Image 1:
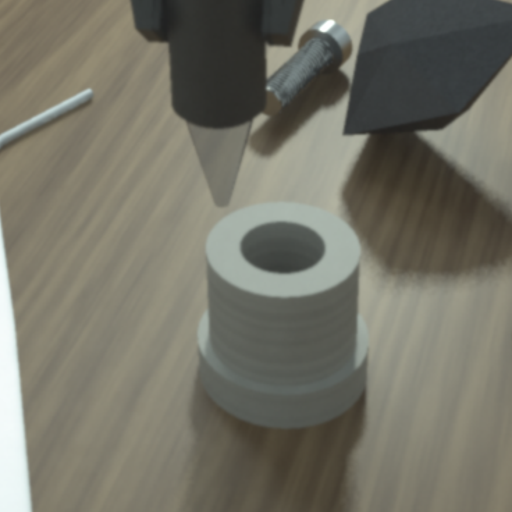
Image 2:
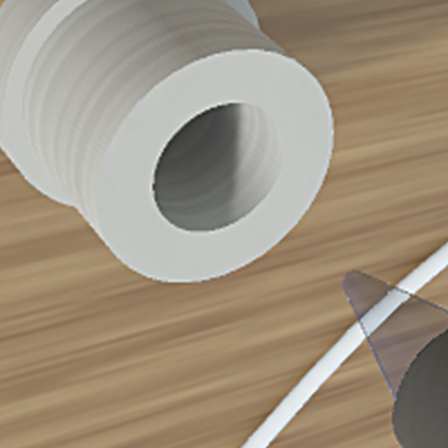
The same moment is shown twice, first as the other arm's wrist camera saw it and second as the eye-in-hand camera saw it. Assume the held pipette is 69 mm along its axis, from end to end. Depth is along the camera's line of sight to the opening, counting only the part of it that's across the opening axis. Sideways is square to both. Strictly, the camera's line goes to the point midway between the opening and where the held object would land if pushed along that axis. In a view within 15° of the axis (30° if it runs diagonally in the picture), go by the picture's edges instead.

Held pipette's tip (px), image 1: [221, 203]
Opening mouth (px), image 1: [282, 246]
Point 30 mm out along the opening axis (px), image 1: [282, 94]
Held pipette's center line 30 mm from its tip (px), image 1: [217, 39]
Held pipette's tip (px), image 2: [352, 280]
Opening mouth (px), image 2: [220, 167]
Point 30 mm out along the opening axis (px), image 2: [377, 326]
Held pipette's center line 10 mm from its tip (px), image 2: [406, 333]
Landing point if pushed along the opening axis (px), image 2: [287, 216]
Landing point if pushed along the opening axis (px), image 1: [223, 268]

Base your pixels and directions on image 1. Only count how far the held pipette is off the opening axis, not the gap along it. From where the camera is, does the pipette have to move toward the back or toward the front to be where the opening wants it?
back

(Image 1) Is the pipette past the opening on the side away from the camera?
No

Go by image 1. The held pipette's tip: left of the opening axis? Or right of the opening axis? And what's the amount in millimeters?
Left, 10 mm

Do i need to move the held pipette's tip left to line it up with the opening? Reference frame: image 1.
No

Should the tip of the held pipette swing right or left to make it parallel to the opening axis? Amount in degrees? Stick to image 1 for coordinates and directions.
0°
